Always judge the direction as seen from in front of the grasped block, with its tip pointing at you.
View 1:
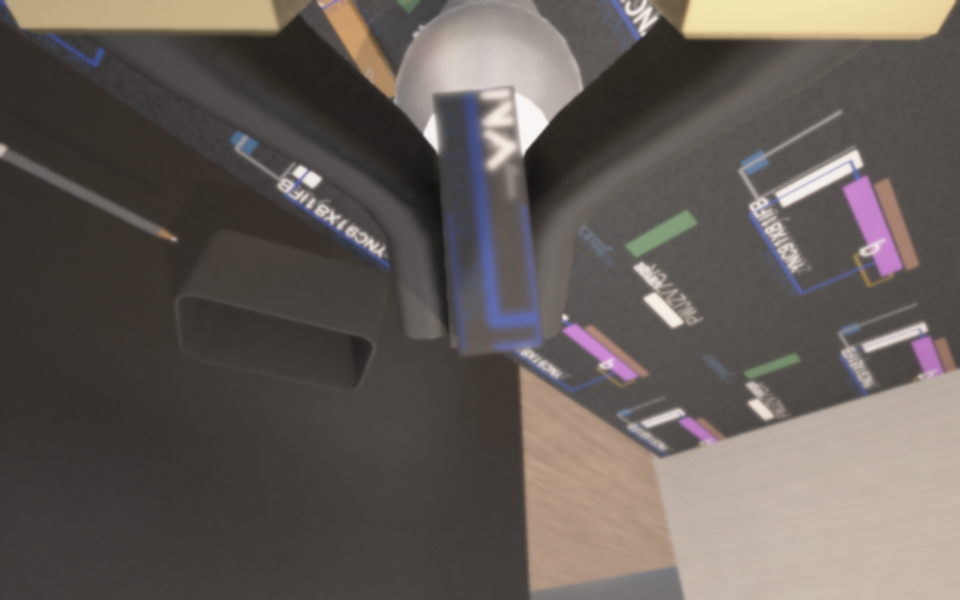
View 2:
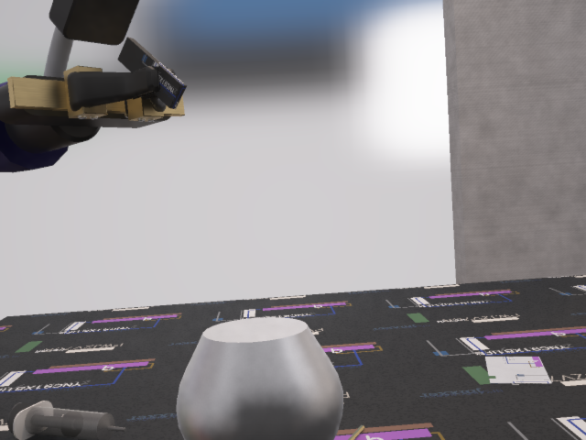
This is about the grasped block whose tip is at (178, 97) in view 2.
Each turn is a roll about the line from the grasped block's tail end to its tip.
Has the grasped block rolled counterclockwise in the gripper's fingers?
no
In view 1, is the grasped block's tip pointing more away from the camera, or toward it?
away
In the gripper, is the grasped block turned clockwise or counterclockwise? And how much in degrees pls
clockwise, 6°
